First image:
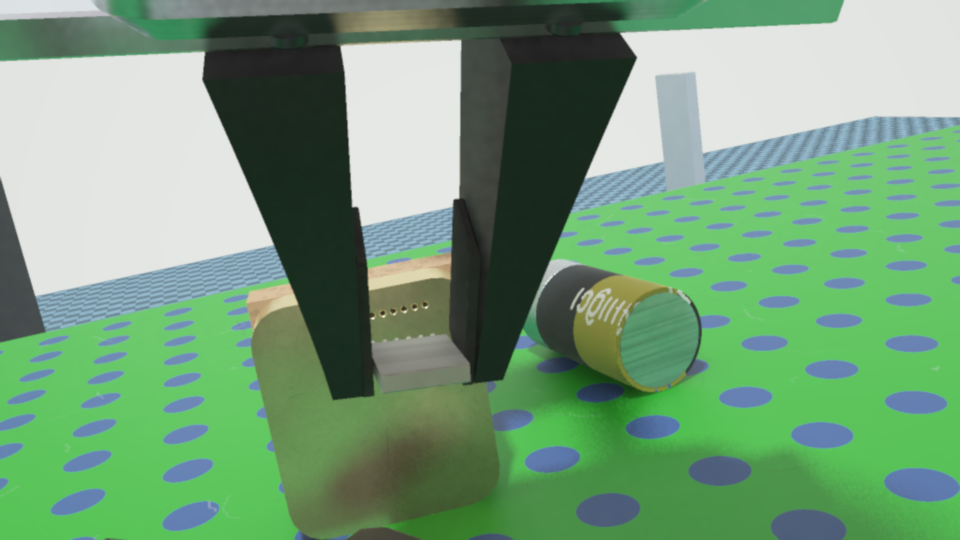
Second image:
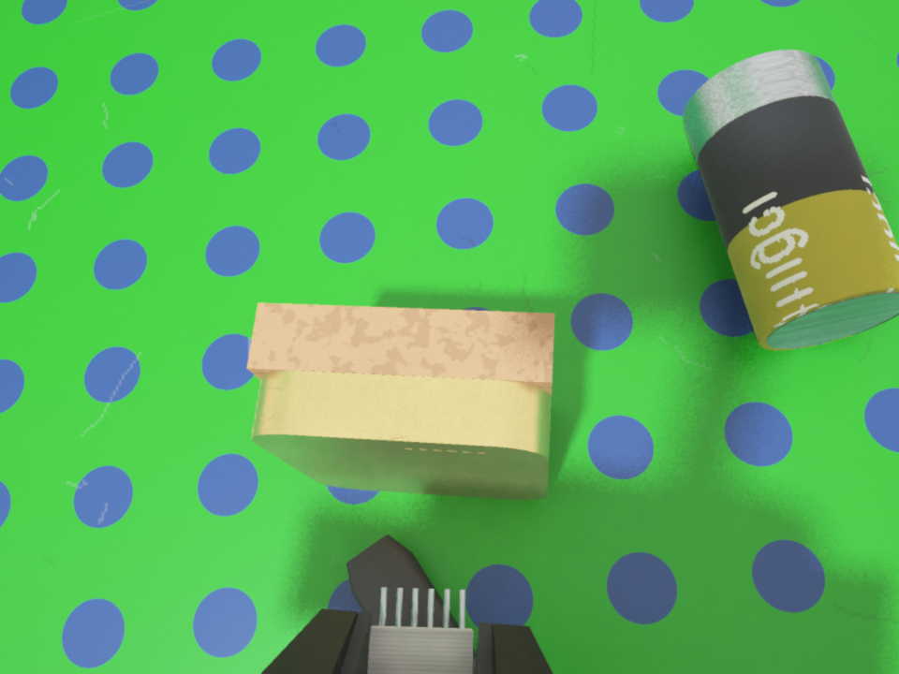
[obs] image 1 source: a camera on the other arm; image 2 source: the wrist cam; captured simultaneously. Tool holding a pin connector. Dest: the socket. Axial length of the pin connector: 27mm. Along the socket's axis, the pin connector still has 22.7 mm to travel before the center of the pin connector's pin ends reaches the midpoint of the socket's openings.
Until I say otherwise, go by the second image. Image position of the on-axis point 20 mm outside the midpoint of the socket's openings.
(434, 571)

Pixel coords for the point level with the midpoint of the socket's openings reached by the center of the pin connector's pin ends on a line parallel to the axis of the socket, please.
(435, 450)

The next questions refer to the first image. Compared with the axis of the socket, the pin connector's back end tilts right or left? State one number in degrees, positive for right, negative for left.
3

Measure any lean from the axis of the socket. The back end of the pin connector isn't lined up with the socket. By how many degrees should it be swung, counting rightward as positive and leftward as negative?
-3°

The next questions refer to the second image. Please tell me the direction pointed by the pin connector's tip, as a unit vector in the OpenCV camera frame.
[0.03, -0.94, 0.35]

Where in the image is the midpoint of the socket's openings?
(444, 450)

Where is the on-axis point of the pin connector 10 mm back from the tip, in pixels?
(421, 654)

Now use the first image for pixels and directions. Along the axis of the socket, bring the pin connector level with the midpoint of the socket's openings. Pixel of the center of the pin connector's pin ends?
(392, 311)

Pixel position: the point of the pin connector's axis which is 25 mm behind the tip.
(424, 375)

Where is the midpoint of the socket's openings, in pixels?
(398, 310)

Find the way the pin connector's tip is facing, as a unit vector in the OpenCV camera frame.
[-0.24, -0.18, 0.95]

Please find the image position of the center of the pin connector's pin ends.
(402, 339)

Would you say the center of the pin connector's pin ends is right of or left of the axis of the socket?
left

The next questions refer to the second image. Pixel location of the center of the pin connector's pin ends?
(423, 588)

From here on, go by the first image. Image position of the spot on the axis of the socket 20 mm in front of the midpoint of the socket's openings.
(408, 333)

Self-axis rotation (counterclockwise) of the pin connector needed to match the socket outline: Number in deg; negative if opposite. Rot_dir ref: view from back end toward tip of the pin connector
6

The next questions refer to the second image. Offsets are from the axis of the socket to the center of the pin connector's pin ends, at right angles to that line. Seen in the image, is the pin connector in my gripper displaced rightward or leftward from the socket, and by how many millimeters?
Leftward, 1.5 mm

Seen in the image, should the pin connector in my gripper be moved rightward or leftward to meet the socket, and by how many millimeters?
Rightward, 1.5 mm
